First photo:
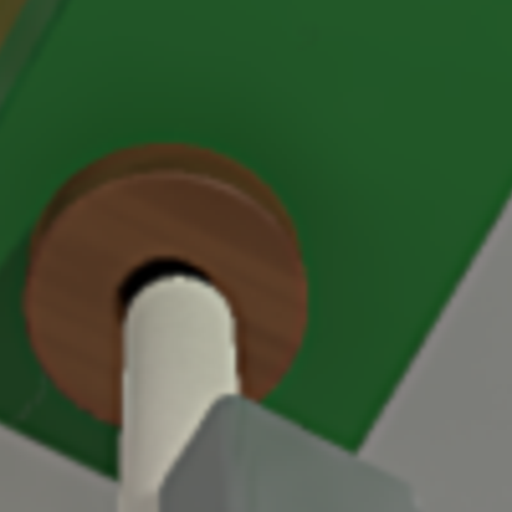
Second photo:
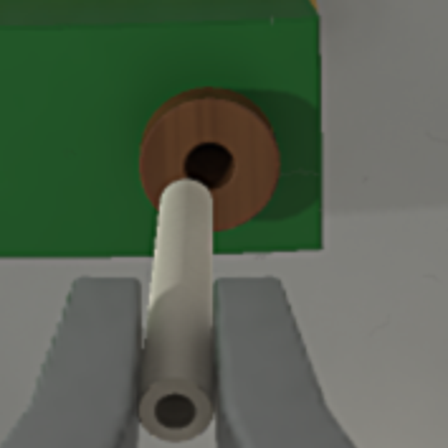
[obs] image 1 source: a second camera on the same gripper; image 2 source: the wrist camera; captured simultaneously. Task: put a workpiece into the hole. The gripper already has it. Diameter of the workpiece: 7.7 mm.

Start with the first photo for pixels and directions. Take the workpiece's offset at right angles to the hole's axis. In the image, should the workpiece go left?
Yes

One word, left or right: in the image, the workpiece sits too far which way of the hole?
right

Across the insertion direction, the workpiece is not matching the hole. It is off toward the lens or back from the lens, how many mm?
Toward the lens, 4 mm.

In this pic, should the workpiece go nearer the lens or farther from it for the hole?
Farther

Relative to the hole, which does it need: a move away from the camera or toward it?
away

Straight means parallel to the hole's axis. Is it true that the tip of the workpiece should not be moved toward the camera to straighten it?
No

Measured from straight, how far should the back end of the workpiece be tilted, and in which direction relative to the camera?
2°, away from the camera
